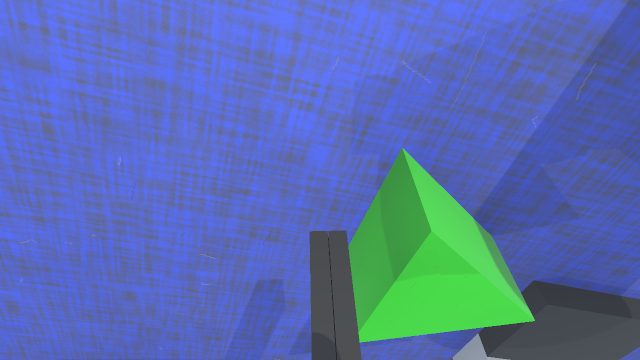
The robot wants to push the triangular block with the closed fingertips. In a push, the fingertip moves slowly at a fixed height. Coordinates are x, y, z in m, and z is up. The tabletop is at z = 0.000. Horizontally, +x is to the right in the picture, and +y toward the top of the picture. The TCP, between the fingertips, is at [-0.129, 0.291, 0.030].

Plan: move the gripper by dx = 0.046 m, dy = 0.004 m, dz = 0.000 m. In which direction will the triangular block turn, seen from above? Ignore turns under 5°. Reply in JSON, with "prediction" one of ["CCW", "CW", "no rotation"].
{"prediction": "CW"}

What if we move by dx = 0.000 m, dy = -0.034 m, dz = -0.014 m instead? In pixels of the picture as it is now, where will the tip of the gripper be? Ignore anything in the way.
[323, 287]

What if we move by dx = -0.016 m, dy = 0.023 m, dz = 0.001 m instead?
[259, 196]

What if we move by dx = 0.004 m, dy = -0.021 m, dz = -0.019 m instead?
[335, 252]

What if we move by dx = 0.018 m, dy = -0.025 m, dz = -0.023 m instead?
[373, 250]
